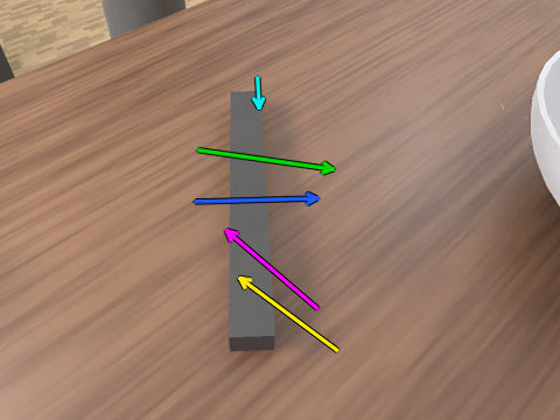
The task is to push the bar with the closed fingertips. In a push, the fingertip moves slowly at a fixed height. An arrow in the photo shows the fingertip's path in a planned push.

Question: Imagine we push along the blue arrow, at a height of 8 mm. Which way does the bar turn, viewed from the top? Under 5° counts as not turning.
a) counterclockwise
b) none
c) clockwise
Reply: a
